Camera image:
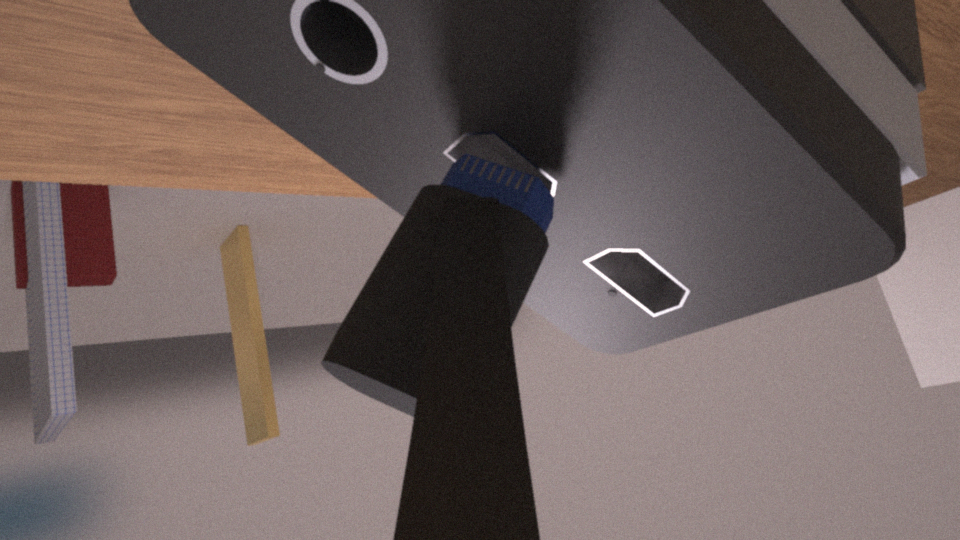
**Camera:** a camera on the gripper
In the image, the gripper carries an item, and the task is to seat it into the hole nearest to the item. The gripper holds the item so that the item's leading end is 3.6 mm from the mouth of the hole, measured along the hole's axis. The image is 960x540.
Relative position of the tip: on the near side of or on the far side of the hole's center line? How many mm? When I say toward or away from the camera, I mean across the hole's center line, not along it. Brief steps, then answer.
Tip at (503, 182), hole at (505, 172)
Gap along the axis ≈ 3.6 mm
Pushed straight in, it lands at (508, 169)
Its miss has a component of 3.3 px to the near side
Scale that way ≈ 3.59 px/mm
Offset = 3.3 / 3.59 = 0.9 mm
So: Near side, 0.9 mm
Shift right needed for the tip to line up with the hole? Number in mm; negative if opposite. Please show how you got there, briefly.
Tip at (503, 182), hole at (505, 172)
Gap along the axis ≈ 3.6 mm
Pushed straight in, it lands at (508, 169)
Its miss has a component of 1.5 px right
Scale that way ≈ 5.18 px/mm
Offset = 1.5 / 5.18 = 0.3 mm
So: -0.3
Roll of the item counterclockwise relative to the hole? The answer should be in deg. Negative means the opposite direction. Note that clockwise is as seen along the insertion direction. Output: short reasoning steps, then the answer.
Across its tip, its midline runs from (453, 166) to (554, 200)
Matched to the hole, that would run from (460, 149) to (543, 214)
So it's rolled about 37° counterclockwise
So: 37
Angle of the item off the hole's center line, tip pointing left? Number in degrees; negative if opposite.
-4
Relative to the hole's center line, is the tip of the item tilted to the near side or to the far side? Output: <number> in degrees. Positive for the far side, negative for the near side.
-11
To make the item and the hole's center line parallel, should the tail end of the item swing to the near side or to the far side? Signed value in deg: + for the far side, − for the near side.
-11
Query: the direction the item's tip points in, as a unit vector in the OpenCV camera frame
[0.42, -0.82, 0.40]
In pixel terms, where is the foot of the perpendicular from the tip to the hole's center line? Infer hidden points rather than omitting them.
(500, 185)
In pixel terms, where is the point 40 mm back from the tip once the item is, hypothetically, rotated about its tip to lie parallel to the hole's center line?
(427, 362)
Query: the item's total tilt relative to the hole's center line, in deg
11°
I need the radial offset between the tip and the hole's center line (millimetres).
1.0 mm
